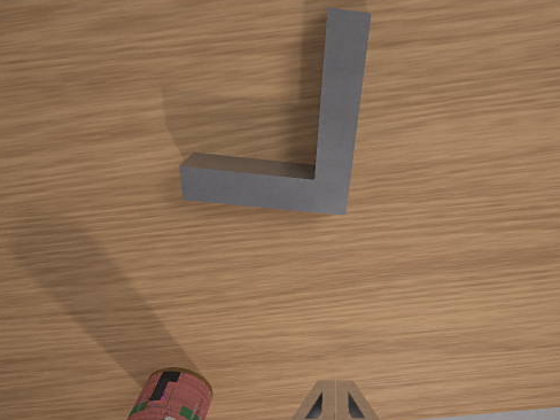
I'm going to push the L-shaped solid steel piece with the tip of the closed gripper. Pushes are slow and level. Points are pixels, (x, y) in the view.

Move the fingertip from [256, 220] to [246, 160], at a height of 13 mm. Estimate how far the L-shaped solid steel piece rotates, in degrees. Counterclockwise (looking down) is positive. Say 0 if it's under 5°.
-15
